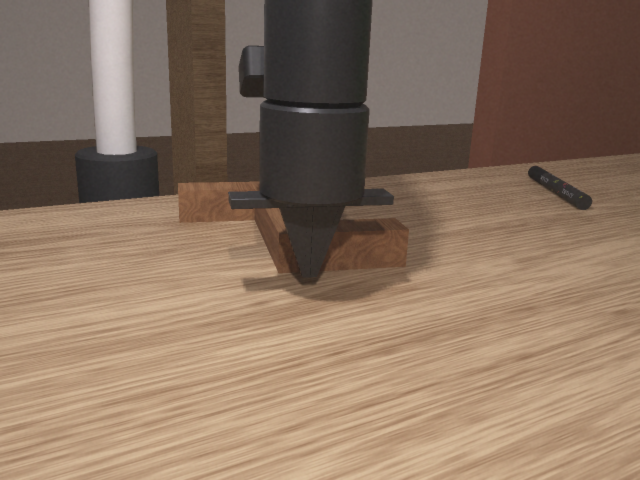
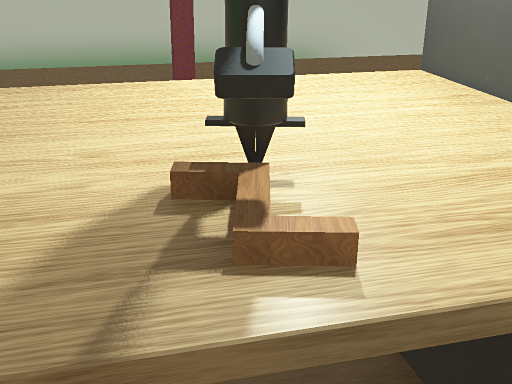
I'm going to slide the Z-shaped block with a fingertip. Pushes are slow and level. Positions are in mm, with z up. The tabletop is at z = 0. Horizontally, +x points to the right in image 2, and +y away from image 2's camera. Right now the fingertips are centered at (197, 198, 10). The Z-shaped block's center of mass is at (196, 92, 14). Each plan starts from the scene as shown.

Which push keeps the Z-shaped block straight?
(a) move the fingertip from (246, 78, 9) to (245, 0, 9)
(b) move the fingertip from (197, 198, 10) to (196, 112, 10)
(b)

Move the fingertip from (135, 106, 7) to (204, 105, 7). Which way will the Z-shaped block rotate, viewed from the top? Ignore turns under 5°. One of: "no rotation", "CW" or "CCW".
CW

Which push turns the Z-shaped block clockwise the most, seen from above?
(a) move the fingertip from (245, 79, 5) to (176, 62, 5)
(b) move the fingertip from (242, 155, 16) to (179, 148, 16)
(a)
